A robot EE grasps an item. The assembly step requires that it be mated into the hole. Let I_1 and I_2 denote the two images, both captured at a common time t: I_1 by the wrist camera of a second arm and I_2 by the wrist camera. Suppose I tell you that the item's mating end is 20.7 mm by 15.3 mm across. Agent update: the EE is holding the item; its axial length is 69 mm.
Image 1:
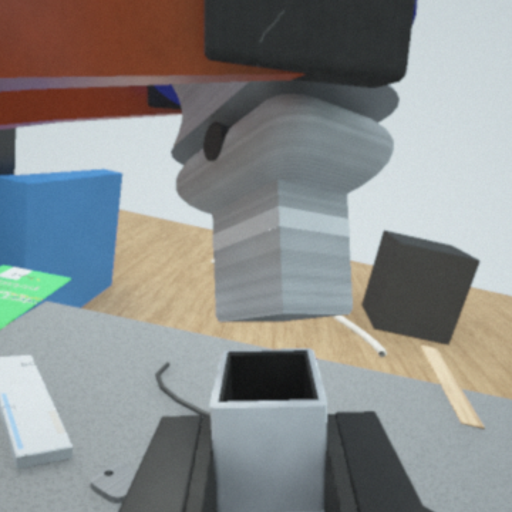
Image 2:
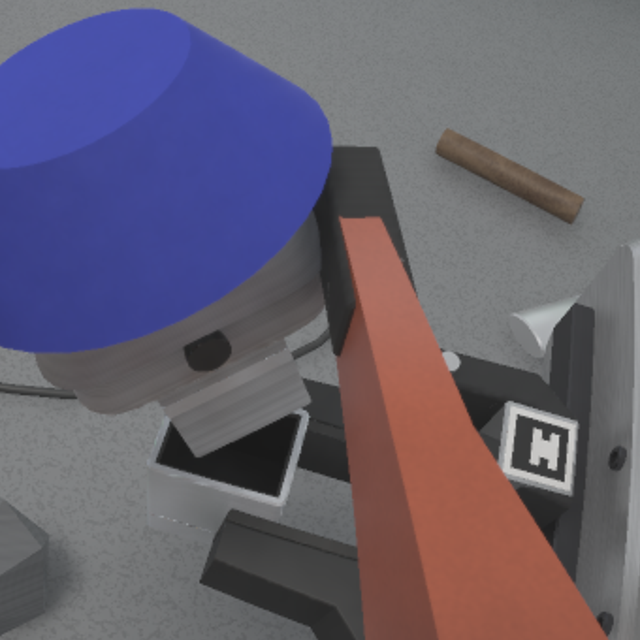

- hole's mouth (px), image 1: (267, 373)
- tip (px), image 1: (281, 318)
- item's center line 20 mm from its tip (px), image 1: (277, 209)
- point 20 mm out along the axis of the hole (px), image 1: (265, 268)
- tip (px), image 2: (239, 398)
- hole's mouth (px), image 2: (230, 439)
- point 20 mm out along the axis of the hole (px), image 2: (239, 385)
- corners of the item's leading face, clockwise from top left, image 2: (174, 392), (277, 342), (309, 404), (200, 456)
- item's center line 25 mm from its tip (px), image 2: (191, 310)
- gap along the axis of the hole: 10.8 mm
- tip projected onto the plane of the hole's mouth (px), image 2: (234, 426)
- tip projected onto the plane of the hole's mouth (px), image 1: (282, 372)
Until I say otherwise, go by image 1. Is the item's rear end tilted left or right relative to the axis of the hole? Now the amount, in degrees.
1° left
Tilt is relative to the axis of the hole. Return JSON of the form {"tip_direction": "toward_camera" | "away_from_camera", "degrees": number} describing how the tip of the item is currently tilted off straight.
{"tip_direction": "toward_camera", "degrees": 22}
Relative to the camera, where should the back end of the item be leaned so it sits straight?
Toward the camera
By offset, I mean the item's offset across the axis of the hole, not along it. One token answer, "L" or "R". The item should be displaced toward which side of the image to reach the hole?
L
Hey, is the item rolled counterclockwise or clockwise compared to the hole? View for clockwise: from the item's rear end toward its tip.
counterclockwise
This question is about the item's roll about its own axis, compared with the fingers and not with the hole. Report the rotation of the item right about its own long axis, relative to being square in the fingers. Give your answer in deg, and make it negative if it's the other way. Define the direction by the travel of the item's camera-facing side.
16
